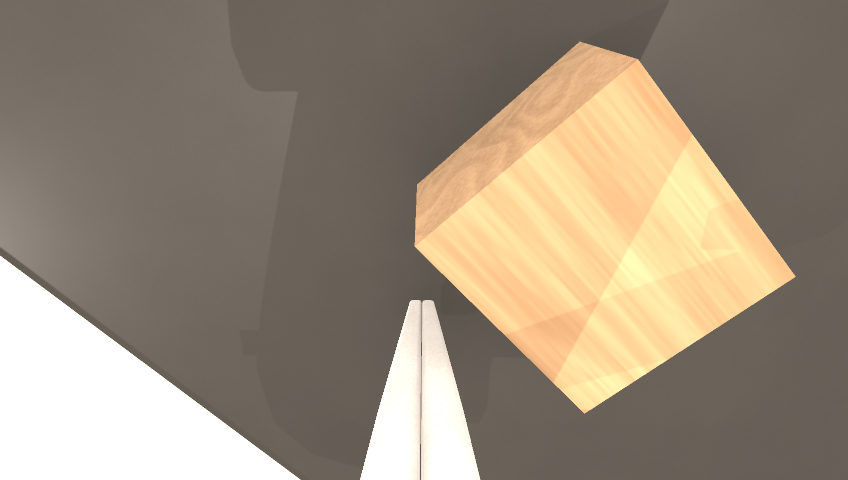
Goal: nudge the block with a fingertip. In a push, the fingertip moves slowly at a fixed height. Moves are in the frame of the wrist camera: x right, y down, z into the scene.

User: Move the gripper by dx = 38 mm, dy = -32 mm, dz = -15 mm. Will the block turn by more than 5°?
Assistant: No

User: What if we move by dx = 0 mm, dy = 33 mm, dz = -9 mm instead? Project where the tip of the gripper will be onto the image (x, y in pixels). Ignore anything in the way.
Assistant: (421, 425)
